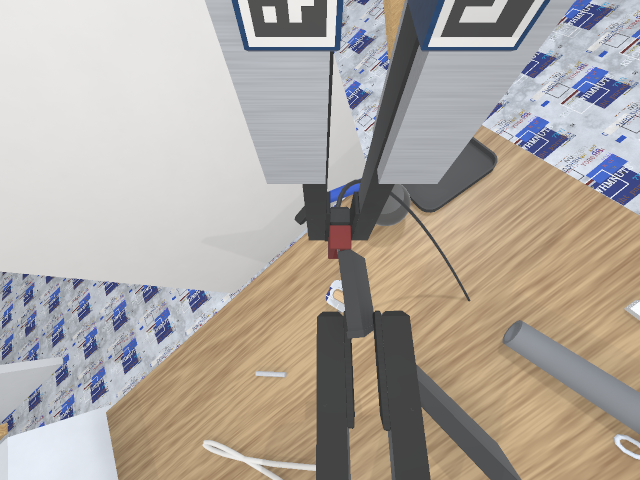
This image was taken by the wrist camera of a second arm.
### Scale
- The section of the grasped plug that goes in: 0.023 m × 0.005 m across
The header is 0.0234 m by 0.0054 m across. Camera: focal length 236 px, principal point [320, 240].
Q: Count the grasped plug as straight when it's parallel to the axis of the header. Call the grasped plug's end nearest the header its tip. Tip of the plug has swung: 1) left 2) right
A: 1
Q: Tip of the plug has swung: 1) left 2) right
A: 1
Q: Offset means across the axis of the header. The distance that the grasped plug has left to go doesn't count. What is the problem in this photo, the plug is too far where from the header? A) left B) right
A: B
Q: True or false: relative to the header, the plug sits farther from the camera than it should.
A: False
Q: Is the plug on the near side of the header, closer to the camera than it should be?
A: Yes
